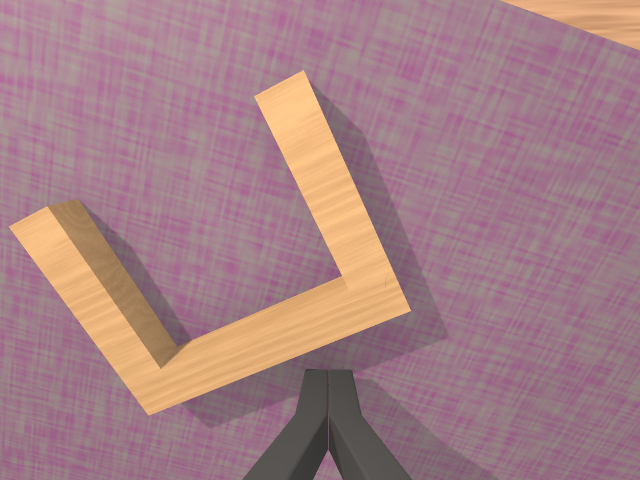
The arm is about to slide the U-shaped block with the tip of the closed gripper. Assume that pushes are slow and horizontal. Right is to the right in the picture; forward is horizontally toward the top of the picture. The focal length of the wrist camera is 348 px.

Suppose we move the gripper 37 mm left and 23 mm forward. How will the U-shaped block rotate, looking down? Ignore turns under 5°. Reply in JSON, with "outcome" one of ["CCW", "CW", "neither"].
{"outcome": "CW"}
